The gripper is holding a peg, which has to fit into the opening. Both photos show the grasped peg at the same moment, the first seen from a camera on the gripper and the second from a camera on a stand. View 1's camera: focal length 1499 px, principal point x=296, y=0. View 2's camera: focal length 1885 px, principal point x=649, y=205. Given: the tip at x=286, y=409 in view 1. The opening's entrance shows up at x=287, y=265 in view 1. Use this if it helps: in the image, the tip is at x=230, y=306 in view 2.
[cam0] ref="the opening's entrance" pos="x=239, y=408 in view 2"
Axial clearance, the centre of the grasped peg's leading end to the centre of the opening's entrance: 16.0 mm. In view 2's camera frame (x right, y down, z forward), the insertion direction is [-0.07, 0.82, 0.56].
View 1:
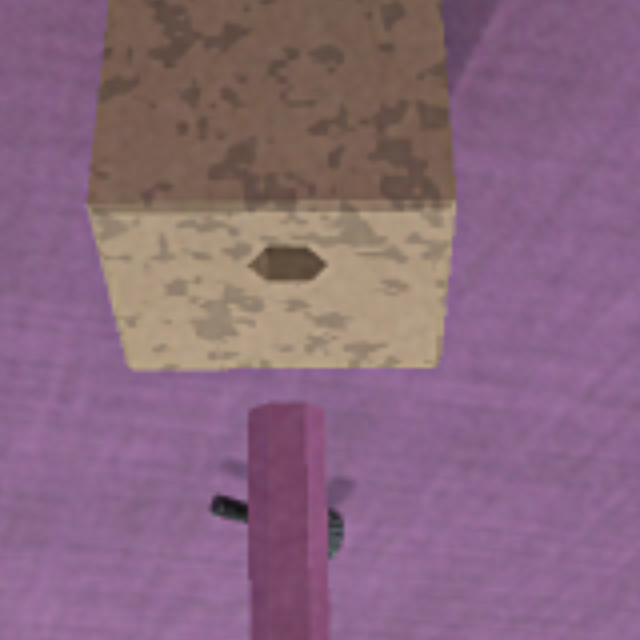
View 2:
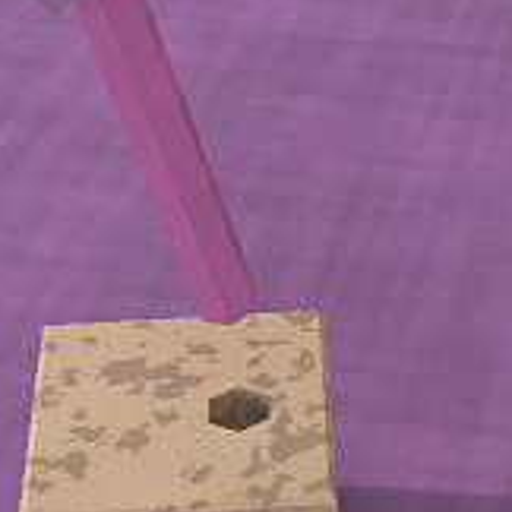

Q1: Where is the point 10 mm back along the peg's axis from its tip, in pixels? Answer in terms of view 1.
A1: x=288, y=516
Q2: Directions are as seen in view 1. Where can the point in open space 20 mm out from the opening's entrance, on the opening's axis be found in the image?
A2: x=286, y=447
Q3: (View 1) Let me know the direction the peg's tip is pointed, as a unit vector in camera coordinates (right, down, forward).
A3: [-0.02, -0.90, 0.44]
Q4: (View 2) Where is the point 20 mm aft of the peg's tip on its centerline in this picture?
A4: x=178, y=172
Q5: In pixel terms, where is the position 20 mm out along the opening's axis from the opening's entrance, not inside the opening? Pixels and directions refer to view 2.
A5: x=229, y=279
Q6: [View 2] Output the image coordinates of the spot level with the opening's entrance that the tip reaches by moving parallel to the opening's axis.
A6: x=238, y=408
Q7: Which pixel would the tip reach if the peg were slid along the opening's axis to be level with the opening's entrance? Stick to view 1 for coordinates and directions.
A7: x=287, y=265
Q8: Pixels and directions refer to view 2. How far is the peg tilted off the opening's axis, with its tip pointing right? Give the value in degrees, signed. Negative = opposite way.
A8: 13.5
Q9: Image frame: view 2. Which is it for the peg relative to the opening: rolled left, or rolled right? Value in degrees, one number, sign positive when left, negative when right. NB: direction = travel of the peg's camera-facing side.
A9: 1.7
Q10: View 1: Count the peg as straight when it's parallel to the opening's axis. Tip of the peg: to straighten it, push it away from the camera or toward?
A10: Away
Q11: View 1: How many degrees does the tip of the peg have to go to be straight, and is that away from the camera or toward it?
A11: 13.5°, away from the camera
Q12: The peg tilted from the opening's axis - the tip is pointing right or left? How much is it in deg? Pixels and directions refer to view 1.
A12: 1.3° left
